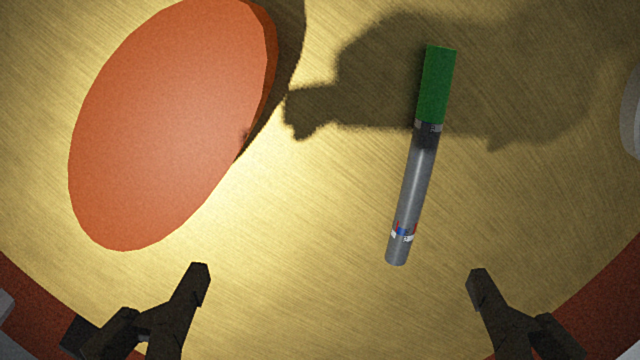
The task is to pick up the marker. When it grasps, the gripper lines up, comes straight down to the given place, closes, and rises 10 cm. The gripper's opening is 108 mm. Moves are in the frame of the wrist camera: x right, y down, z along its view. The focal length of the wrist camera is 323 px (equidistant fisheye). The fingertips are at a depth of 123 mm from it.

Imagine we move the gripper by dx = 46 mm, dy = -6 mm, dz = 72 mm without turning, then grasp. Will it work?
No.

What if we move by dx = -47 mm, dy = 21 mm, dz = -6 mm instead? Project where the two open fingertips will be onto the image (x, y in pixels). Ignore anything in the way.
[115, 309] and [360, 336]

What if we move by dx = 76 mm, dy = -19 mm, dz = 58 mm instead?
[373, 212] and [530, 213]
